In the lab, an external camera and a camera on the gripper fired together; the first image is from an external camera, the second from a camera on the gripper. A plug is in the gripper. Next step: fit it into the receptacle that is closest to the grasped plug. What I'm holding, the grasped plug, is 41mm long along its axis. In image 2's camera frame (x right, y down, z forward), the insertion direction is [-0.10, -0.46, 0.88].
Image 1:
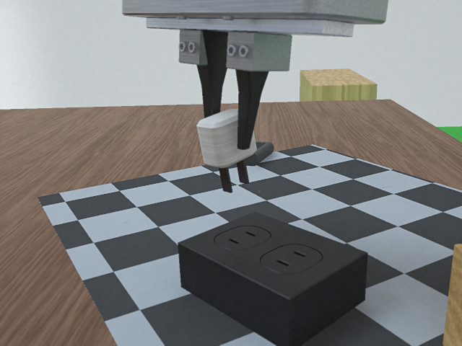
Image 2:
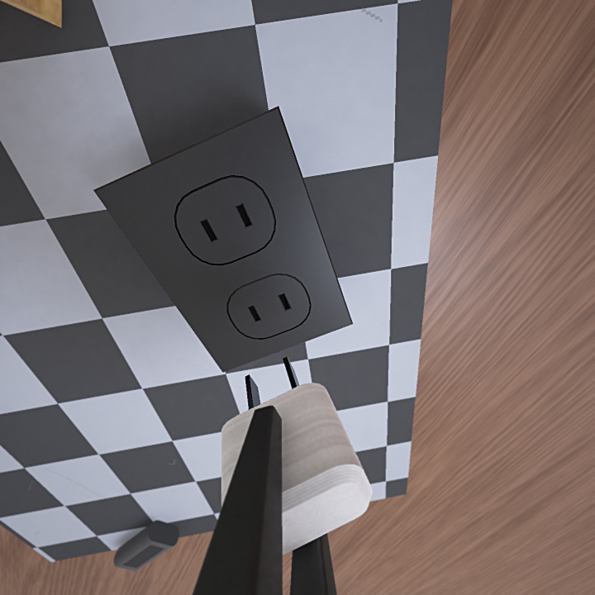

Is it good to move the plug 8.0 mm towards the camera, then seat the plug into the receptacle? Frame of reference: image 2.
No. Swing the plug's rear end 8° left, pivoting on its tip. Then make that move, and push it straight in.
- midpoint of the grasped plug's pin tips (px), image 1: [236, 187]
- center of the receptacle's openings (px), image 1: [242, 237]
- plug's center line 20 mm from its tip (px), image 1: [230, 153]
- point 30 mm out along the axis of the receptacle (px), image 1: [241, 185]
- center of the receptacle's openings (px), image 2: [269, 308]
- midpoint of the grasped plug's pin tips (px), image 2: [269, 372]
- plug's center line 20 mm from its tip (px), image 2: [282, 426]
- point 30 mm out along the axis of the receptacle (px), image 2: [270, 360]
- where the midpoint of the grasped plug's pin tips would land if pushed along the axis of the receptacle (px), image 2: [269, 325]
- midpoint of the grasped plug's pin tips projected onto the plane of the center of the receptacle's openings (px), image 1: [237, 231]
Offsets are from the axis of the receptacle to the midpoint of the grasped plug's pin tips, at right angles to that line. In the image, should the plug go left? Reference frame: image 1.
No
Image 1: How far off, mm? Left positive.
2.5 mm
